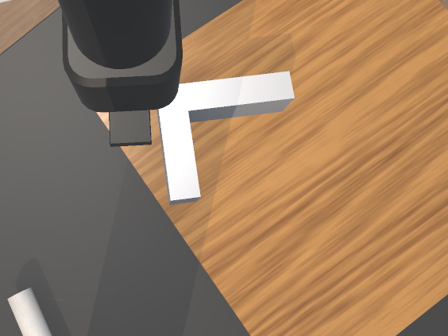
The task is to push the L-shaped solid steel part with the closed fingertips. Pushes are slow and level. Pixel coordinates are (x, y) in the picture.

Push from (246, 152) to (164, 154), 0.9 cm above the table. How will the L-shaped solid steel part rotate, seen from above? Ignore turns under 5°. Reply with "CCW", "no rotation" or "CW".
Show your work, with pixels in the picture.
In the picture, it goes mostly left.
The center of mass is at (205, 122).
The push's line passes below the center of mass.
Pushing left, below the center of mass, turns it clockwise.
Answer: CW
